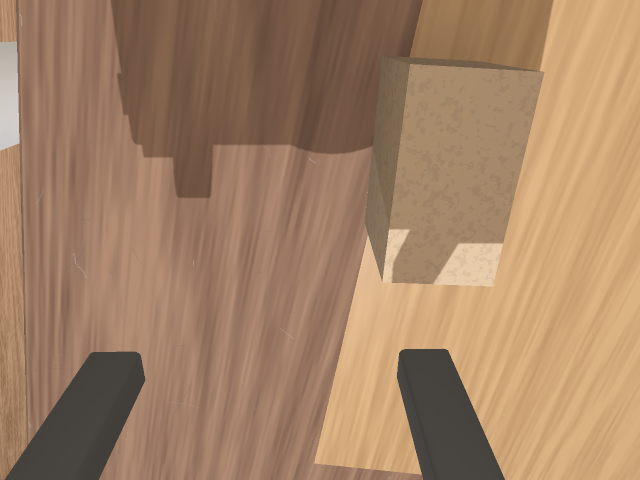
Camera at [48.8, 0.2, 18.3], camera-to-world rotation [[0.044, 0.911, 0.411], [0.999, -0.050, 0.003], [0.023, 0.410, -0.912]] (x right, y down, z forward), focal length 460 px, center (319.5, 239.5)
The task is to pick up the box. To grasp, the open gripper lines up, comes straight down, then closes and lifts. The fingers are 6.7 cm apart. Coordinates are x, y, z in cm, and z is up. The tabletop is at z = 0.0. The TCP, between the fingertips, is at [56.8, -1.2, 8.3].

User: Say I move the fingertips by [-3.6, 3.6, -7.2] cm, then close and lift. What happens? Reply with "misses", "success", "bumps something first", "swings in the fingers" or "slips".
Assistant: bumps something first

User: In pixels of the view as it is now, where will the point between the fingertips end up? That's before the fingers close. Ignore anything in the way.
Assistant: [373, 156]

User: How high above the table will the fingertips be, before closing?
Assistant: 1.1 cm
